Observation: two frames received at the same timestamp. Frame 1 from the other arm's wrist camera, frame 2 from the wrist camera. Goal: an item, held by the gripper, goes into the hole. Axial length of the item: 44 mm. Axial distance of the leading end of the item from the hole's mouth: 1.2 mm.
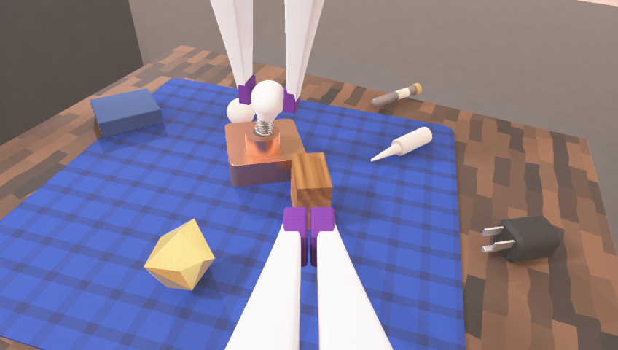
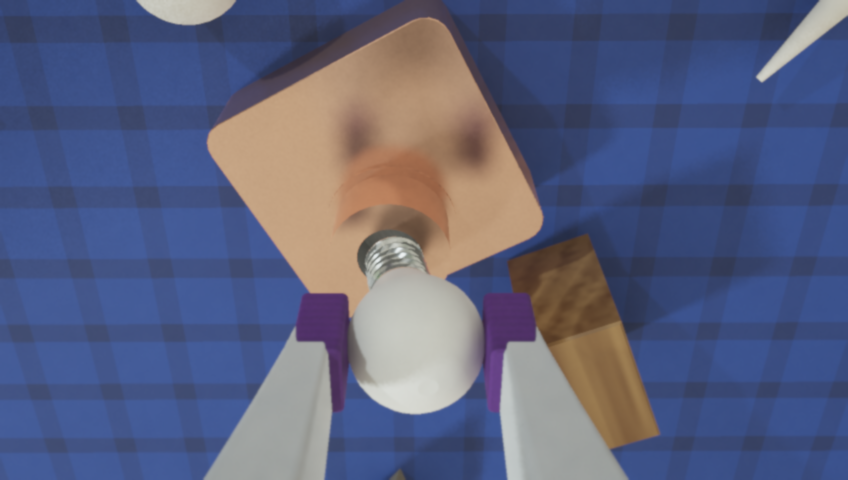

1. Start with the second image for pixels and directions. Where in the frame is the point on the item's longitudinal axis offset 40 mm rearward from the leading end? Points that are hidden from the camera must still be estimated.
(424, 374)
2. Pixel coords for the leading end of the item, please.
(393, 261)
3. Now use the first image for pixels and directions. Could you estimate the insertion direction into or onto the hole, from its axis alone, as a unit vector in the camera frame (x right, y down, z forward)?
[-0.05, 0.77, 0.64]
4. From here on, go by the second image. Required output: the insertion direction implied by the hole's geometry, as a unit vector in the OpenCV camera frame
[0.00, -0.49, 0.87]
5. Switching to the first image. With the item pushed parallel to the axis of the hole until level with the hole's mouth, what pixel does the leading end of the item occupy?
(263, 131)
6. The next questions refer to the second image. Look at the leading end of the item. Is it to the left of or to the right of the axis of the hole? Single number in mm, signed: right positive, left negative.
1.0
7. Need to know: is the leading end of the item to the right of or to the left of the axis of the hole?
right
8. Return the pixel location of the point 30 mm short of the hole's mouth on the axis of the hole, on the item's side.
(385, 338)
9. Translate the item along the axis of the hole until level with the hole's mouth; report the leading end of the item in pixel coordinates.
(393, 258)
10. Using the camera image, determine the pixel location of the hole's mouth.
(389, 258)
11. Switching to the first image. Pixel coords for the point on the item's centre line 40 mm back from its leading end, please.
(270, 87)
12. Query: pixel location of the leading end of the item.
(263, 130)
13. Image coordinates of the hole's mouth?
(262, 131)
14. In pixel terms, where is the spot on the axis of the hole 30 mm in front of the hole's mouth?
(261, 98)
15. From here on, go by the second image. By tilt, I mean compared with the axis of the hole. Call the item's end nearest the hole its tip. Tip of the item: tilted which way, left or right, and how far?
10° to the left
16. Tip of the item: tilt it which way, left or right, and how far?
10° to the right
